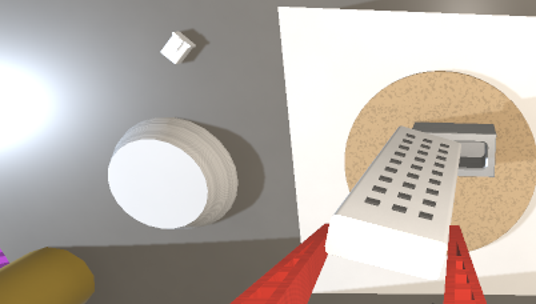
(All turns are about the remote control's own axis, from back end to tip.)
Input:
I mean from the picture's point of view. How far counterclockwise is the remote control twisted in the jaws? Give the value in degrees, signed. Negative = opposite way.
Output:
-15
